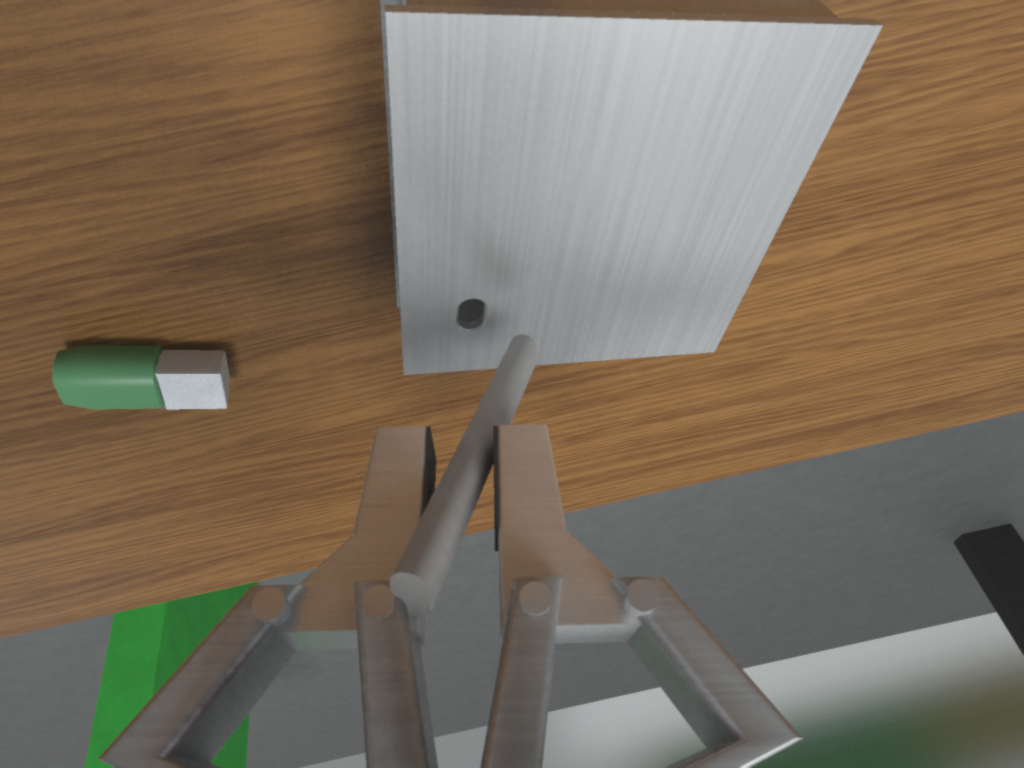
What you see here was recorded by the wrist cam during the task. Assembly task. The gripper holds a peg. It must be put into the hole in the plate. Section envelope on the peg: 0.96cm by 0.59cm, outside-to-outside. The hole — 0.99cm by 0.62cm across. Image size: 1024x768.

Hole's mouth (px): (471, 315)
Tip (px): (523, 353)
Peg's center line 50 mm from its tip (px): (449, 512)
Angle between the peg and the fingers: 28°
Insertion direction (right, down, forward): [-0.17, -0.78, 0.60]
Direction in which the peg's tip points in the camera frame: [0.25, -0.53, 0.81]
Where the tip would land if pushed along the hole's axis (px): (513, 314)
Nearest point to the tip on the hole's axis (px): (479, 355)

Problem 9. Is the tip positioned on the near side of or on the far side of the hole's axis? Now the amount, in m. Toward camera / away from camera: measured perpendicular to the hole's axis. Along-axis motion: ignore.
Far side, 0.0025 m

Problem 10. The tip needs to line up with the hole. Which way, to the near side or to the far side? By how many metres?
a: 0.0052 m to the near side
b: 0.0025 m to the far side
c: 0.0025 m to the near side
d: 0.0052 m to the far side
c

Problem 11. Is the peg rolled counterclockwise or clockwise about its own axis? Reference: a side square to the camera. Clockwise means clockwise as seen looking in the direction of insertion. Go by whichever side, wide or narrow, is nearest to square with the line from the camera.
Counterclockwise

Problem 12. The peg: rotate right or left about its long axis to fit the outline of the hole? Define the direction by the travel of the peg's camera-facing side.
Right

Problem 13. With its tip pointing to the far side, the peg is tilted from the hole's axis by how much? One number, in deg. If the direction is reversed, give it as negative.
23

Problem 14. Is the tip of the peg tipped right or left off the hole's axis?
Right

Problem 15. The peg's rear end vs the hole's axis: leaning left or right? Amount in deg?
Left, 21°
